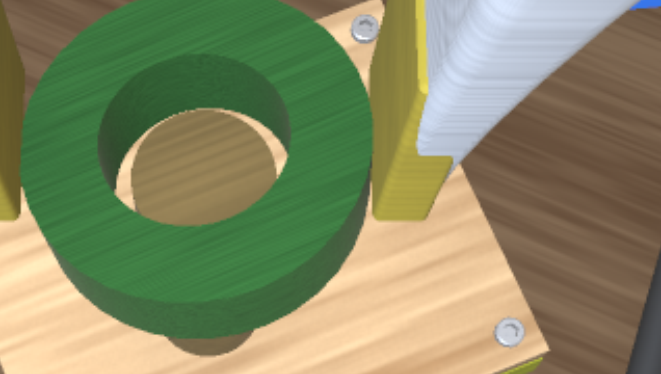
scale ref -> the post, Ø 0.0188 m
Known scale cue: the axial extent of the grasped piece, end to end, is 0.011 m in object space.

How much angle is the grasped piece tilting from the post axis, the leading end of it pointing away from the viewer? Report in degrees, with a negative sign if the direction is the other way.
-6
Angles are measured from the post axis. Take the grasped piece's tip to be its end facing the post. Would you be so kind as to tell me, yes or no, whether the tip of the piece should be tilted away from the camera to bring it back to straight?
Yes
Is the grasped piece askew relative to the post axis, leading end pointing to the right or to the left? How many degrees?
6 degrees right
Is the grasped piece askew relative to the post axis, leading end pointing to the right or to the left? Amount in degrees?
6 degrees right
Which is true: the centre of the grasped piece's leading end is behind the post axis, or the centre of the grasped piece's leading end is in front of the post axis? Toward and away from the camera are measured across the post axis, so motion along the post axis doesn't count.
in front
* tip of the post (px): (203, 177)
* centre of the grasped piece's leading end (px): (203, 187)
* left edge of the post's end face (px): (130, 179)
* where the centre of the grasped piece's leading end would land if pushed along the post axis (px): (204, 197)
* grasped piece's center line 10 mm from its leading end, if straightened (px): (202, 150)
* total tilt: 8 degrees
